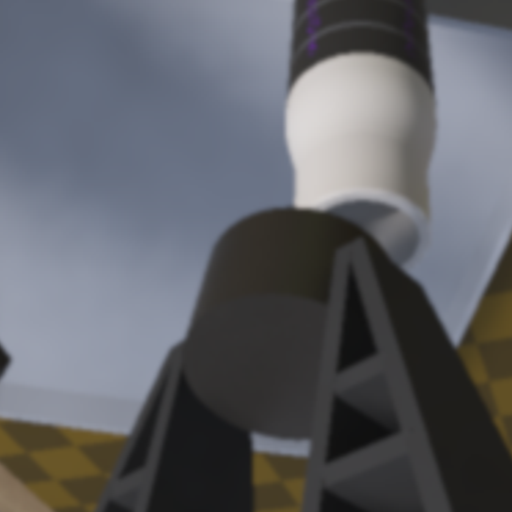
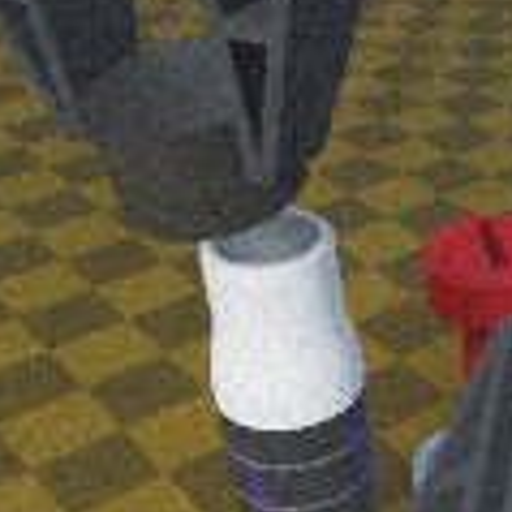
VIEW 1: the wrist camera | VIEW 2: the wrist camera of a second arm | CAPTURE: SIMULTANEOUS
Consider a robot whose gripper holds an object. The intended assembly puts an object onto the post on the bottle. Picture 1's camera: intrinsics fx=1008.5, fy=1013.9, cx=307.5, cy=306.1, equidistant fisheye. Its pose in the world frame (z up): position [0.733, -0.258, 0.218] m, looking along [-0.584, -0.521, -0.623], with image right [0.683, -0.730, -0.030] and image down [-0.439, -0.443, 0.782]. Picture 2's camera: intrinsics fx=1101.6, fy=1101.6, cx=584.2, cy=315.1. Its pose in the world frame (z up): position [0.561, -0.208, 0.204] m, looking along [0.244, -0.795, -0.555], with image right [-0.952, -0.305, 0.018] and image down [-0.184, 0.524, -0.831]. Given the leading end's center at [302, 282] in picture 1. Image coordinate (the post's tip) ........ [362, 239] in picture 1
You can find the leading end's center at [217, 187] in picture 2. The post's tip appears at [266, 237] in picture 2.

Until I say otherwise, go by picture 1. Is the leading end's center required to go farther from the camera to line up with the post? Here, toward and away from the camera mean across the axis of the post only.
Yes
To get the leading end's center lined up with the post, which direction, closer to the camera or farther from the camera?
Farther
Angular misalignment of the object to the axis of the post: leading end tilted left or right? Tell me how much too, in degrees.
5 degrees right
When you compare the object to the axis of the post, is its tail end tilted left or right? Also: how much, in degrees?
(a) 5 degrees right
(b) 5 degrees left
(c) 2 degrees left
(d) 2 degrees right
b
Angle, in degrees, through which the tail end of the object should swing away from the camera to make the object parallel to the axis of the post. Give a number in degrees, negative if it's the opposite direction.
+8
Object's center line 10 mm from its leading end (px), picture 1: [292, 333]
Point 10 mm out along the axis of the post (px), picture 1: [363, 291]
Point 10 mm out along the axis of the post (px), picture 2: [257, 181]
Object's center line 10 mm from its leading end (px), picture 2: [195, 129]
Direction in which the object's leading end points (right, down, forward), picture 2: [0.07, 0.74, 0.67]
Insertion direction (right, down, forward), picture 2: [-0.02, 0.83, 0.56]
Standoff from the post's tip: 14.4 mm
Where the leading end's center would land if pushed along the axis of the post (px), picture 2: [232, 272]
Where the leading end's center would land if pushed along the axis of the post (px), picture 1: [305, 206]
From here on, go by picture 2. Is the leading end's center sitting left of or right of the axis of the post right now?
Left
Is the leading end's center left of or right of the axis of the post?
Left
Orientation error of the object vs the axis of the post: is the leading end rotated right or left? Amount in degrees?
8 degrees right
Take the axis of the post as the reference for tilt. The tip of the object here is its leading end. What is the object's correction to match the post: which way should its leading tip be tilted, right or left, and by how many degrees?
Left, 8 degrees
